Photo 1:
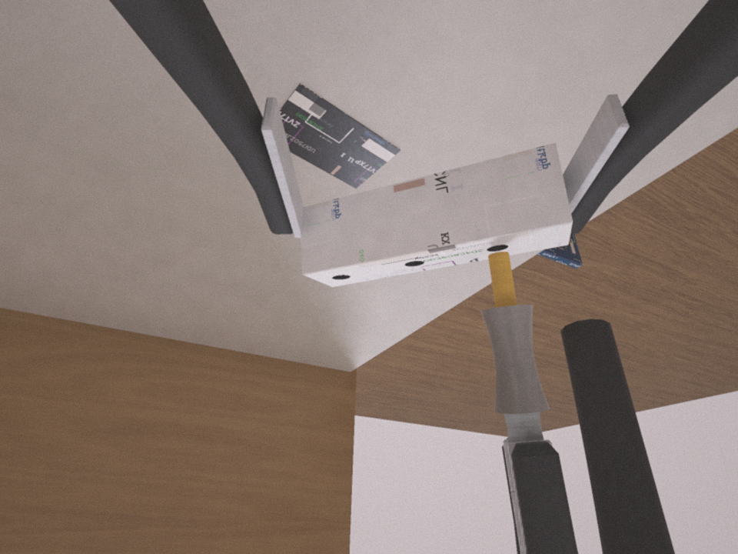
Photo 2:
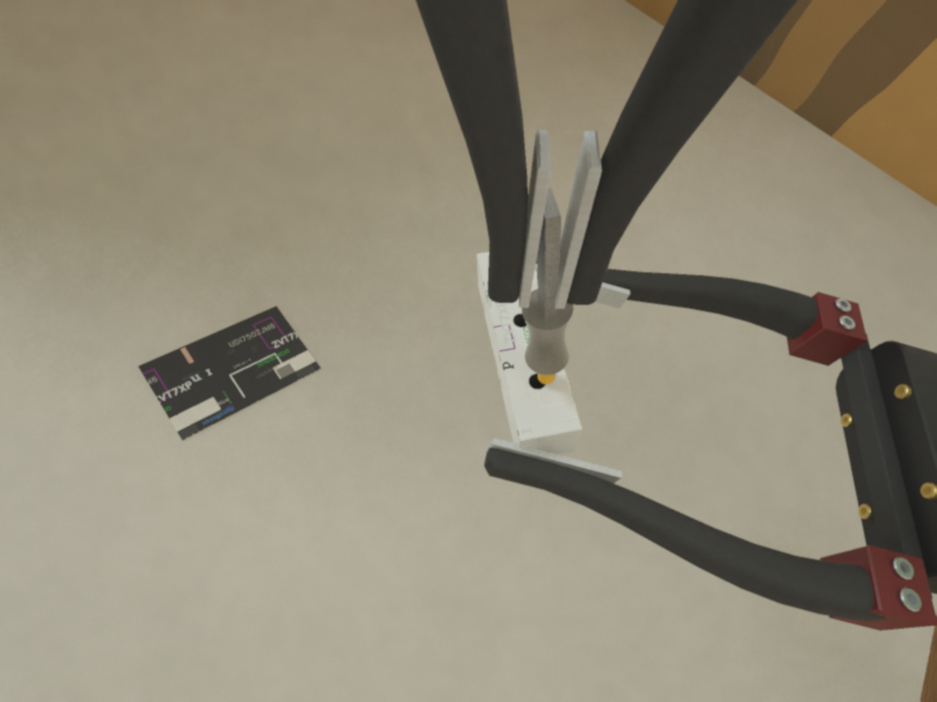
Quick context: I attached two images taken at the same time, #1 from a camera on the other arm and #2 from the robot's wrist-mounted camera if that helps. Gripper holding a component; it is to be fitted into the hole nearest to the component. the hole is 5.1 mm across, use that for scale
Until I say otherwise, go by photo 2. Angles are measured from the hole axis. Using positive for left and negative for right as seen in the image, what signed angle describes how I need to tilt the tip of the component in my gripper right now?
4°
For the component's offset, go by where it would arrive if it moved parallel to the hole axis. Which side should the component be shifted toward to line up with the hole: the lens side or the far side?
the lens side
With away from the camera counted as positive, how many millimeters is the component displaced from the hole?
0.8 mm
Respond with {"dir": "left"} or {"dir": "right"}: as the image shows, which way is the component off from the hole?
{"dir": "right"}
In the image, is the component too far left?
No
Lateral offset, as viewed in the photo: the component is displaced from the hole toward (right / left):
Right
